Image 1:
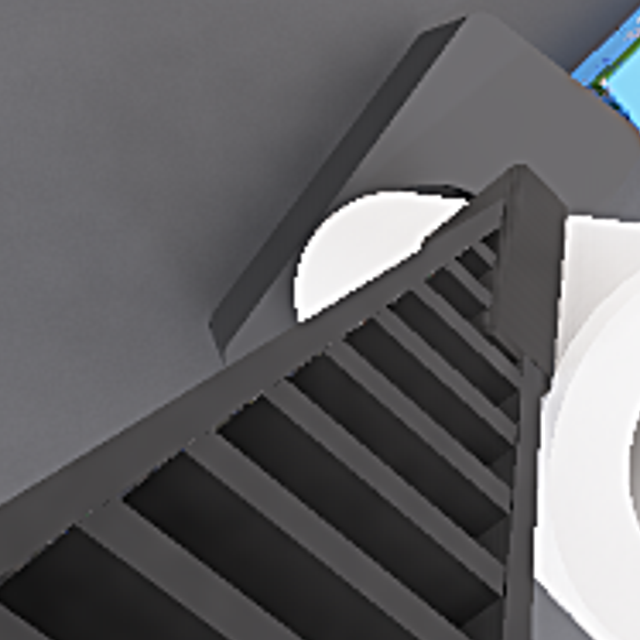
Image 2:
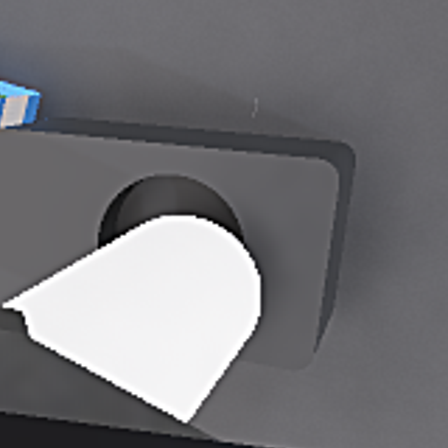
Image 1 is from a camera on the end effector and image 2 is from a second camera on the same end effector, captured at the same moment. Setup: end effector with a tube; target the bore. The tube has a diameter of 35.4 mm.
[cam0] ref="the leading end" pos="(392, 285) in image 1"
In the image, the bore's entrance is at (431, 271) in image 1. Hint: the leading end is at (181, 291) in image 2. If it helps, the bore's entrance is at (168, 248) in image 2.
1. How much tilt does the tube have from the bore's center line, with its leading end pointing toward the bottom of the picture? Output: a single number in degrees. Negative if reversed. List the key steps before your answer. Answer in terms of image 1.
Leading end at (392, 285)
50 mm back along its center line: (465, 321)
If it were straight, that would be at (465, 326)
The difference has a component of 4.9 px toward the top of the picture
At about 6.76 px/mm, that's 4.9 / 6.76 = 0.7 mm
Its tail end leans asin(0.7 / 50) = 1° that way, so its leading end points toward the bottom of the picture
Answer: 1

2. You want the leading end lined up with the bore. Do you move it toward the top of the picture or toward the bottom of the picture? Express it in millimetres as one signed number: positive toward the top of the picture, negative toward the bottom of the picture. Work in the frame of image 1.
0.9
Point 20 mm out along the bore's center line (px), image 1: (457, 283)
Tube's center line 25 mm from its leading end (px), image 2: (148, 321)
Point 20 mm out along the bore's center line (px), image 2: (143, 265)
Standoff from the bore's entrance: 9.6 mm
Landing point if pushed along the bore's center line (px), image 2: (191, 282)
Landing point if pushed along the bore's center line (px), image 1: (382, 279)
